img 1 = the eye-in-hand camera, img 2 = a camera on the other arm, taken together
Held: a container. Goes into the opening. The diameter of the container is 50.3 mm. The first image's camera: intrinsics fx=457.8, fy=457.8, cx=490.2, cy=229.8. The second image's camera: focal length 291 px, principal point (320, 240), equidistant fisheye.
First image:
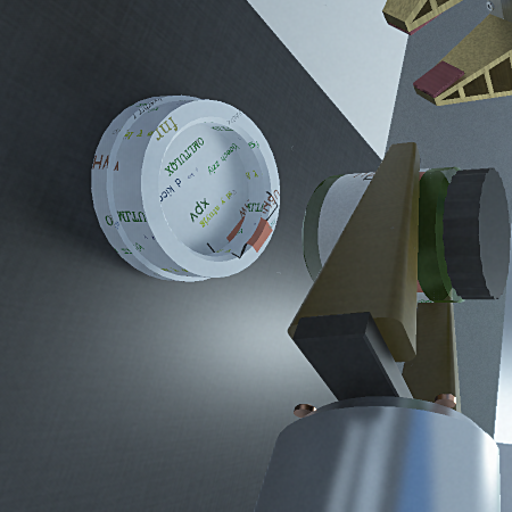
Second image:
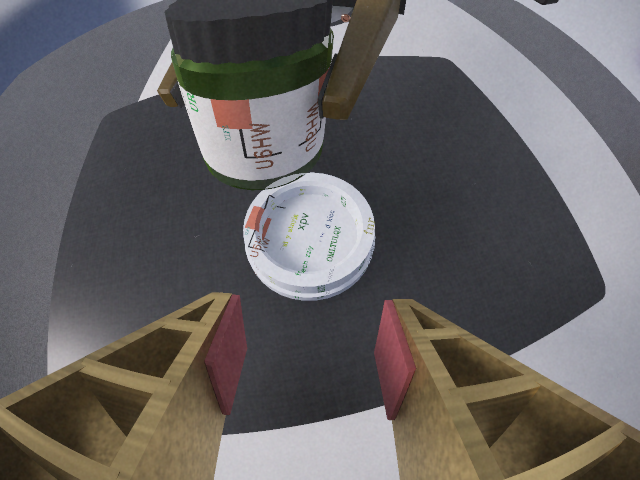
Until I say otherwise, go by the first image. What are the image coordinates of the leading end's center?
(339, 238)

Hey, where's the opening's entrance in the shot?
(223, 190)

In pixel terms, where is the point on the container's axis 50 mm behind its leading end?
(458, 234)

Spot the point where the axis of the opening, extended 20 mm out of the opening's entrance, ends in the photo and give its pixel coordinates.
(267, 190)

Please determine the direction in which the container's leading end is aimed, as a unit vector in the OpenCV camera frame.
[-0.97, 0.03, 0.25]

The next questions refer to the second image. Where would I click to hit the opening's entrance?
(308, 223)

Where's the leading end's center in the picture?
(262, 145)

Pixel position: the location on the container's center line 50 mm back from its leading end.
(251, 36)

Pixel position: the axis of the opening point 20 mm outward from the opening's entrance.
(306, 200)

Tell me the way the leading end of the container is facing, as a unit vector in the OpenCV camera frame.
[-0.06, 0.45, 0.89]

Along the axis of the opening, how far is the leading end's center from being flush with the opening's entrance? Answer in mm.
45.8 mm

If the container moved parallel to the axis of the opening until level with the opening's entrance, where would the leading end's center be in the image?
(276, 206)

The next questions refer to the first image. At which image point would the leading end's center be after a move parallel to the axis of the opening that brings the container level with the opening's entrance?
(239, 235)

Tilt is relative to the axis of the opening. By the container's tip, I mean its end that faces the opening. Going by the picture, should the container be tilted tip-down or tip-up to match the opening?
tip-up

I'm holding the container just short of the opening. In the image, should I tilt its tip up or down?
Up

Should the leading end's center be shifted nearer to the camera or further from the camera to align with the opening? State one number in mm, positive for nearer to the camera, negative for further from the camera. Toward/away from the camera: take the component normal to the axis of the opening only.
8.8

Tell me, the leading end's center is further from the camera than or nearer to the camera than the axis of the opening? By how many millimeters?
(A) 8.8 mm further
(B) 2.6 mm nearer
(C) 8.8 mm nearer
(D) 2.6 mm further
A

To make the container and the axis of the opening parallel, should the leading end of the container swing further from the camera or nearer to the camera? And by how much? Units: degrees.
Nearer, 3°

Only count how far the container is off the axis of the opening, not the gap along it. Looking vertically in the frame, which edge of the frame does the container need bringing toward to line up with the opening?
The top edge

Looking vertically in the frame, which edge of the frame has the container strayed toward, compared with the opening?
The bottom edge
